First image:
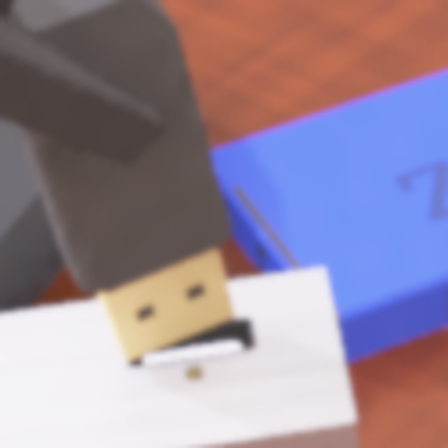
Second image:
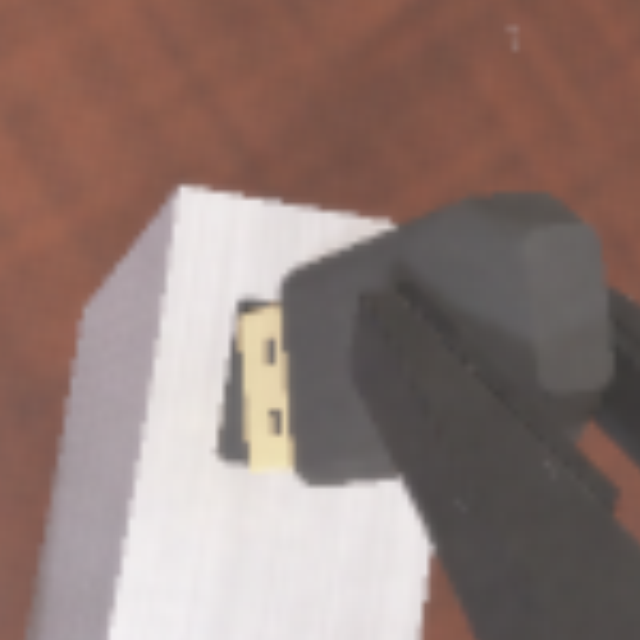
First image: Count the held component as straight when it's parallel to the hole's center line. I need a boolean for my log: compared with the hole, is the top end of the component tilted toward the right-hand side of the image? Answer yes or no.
no

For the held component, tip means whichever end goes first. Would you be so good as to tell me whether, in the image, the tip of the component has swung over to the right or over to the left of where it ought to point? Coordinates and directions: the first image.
It has swung 5° over to the right.

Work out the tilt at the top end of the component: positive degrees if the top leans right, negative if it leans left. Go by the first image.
-5°

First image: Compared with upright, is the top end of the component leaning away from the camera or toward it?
toward

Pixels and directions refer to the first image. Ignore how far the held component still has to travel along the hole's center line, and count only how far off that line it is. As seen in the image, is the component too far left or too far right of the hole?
Too far left

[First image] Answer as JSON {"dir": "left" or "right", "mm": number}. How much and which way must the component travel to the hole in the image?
{"dir": "right", "mm": 1.3}

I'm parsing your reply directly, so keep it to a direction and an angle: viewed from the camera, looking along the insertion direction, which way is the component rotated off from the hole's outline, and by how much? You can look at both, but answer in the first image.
counterclockwise 15°

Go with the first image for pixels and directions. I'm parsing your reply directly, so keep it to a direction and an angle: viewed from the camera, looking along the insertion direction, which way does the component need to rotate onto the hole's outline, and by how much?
clockwise 15°
